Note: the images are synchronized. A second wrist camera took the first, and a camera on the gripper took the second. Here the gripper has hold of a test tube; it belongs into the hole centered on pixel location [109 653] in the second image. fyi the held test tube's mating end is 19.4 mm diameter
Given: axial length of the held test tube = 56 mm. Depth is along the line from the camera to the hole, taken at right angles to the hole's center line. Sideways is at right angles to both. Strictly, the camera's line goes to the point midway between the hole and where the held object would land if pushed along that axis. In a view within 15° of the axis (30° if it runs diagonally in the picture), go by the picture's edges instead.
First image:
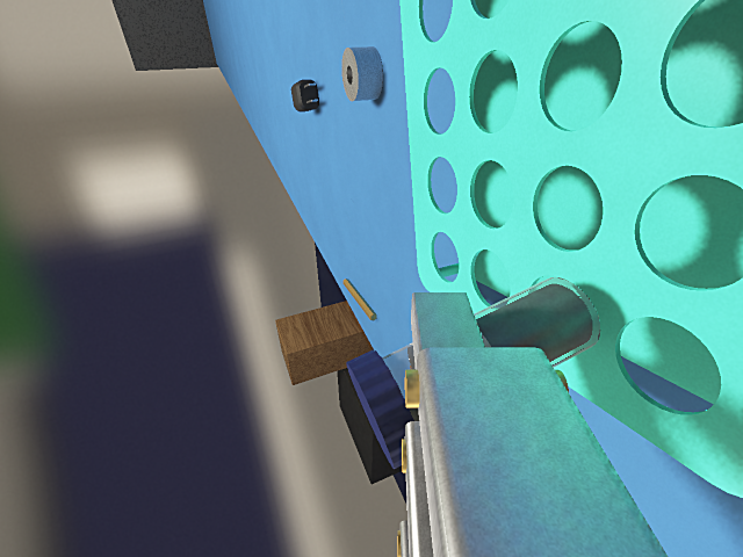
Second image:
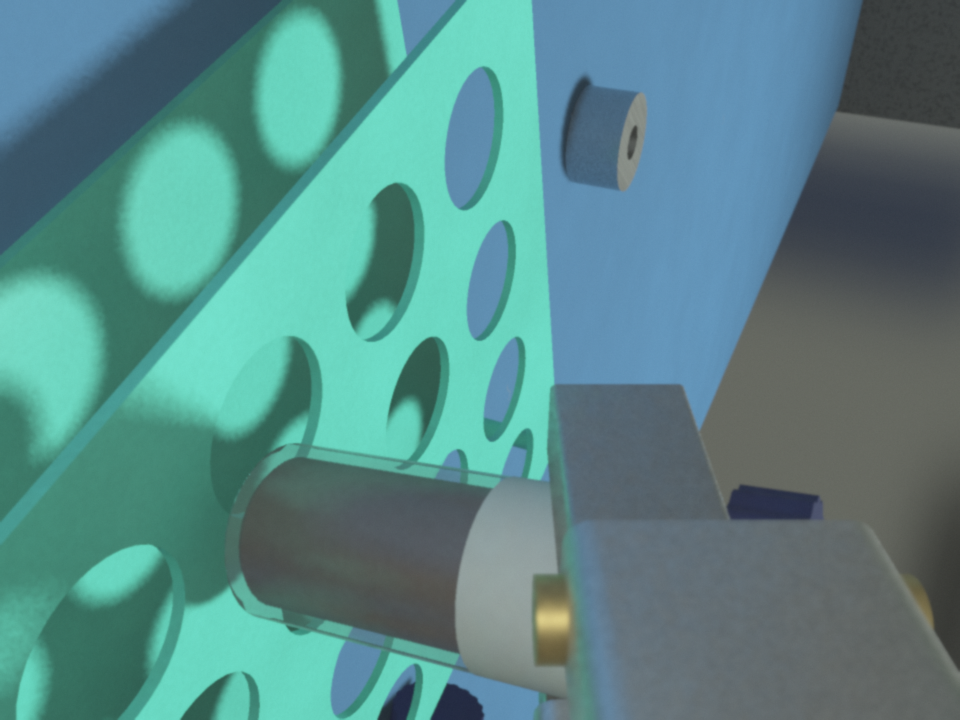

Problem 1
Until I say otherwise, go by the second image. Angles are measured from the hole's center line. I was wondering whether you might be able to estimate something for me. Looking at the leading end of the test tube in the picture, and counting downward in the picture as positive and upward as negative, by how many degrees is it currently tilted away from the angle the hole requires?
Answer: +5°
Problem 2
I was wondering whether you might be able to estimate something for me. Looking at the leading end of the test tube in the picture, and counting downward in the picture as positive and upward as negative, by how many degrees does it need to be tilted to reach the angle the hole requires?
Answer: -5°
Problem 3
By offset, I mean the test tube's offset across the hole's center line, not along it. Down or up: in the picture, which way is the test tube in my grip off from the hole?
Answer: up
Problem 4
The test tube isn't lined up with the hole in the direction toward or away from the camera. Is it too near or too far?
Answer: Too far
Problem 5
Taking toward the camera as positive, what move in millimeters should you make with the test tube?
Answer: 12.0 mm
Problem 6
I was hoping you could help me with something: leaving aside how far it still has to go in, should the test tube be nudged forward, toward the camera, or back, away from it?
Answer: forward
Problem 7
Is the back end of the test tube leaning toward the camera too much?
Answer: Yes
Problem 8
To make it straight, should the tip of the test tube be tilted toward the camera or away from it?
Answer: The tip should be tilted 9° toward the camera.
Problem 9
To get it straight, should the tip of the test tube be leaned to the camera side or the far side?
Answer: Lean it 9° to the camera side.
